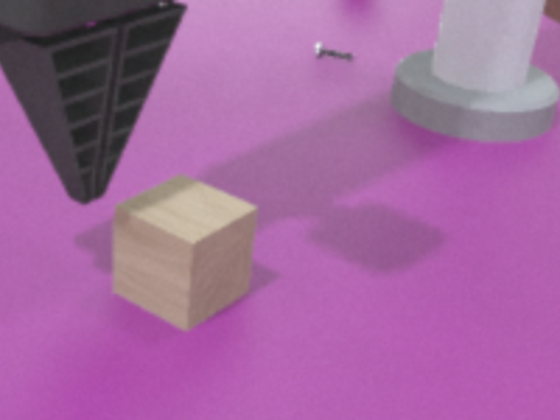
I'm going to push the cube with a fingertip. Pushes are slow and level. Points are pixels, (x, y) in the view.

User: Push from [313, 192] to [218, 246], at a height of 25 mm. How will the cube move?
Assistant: It slides, and turns clockwise by about 35° (seen from above).
